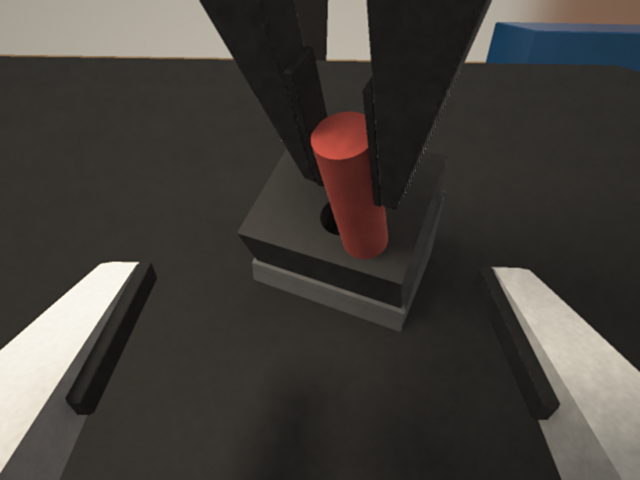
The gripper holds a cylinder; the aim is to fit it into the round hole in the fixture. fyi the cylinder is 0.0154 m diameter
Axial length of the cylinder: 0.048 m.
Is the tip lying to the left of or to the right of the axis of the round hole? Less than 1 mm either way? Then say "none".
right
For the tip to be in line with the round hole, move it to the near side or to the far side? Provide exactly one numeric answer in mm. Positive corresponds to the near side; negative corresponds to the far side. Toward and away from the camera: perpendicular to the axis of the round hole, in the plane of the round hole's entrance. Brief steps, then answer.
Tip at [365, 239], round hole at [342, 215]
Gap along the axis ≈ 0.4 mm
Pushed straight in, it lands at [365, 239]
Its miss has a component of 28.3 px to the near side
Scale that way ≈ 2.42 px/mm
Offset = 28.3 / 2.42 = 11.7 mm
=> -11.7
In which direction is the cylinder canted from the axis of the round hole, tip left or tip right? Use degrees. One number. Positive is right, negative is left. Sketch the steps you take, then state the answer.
Tip at [365, 239]
30 mm back along its center line: [353, 183]
If it were straight, that would be at [356, 184]
The difference has a component of 3.1 px left
At about 3.7 px/mm, that's 3.1 / 3.7 = 0.8 mm
Its tail end leans asin(0.8 / 30) = 2° that way, so its tip points right
=> 2
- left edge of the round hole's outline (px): [320, 220]
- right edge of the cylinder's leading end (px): [387, 234]
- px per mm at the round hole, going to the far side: 2.3
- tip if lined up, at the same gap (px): [342, 214]
